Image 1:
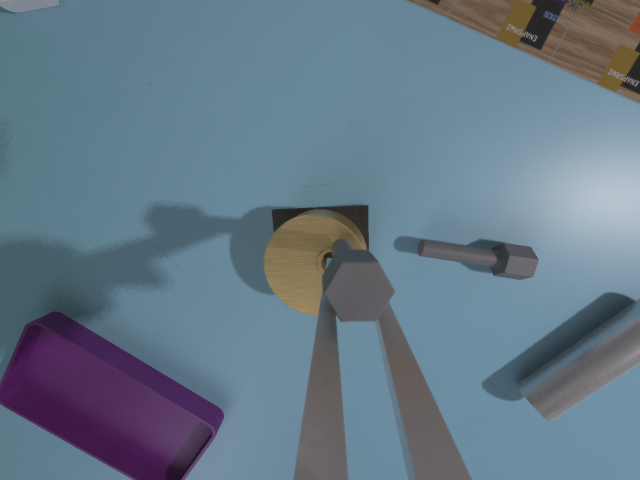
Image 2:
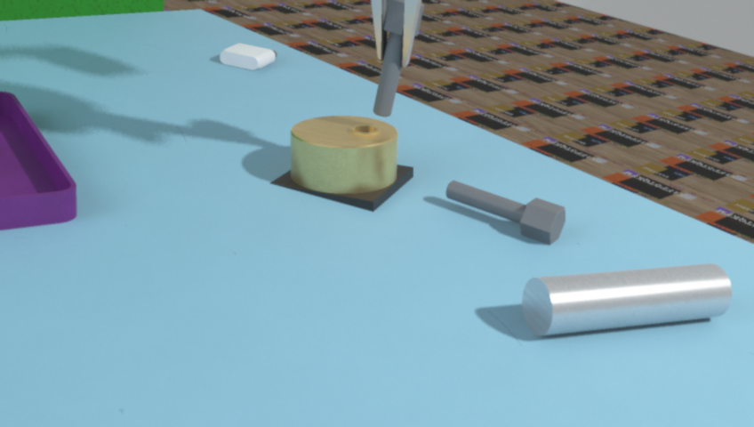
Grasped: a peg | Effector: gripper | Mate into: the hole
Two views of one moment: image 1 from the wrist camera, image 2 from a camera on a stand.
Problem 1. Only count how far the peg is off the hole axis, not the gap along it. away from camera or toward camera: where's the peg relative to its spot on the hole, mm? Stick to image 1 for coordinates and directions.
toward camera, 12.3 mm

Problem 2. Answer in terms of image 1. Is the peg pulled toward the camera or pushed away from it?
pulled

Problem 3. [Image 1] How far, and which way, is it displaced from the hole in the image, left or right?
1.7 mm right

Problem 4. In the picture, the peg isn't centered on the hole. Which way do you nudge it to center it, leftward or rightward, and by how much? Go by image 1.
Leftward, 1.7 mm

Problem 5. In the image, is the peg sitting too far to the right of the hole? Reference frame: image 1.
Yes

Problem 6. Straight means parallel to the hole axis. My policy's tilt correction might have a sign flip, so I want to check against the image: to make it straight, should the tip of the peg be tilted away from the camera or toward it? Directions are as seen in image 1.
The tip should be tilted toward the camera.

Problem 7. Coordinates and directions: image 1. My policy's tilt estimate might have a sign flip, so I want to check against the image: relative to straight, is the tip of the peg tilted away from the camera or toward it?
The tip is tilted away from the camera.

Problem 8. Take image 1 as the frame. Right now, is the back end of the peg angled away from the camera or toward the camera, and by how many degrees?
Toward the camera, 6 degrees

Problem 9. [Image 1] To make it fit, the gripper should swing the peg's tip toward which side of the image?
Right

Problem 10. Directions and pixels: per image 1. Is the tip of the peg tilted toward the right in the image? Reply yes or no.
no

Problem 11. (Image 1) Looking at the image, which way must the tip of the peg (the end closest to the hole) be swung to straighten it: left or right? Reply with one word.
right
